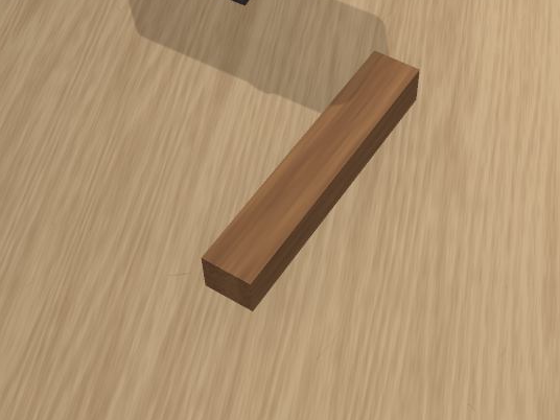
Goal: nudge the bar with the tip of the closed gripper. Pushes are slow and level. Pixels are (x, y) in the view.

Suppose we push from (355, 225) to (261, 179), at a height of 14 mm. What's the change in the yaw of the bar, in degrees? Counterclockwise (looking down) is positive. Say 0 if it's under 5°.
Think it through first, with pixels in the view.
In the view, it goes mostly left.
The center of mass is at (317, 172).
The push's line passes below the center of mass.
Pushing left, below the center of mass, turns it clockwise.
Answer: -29
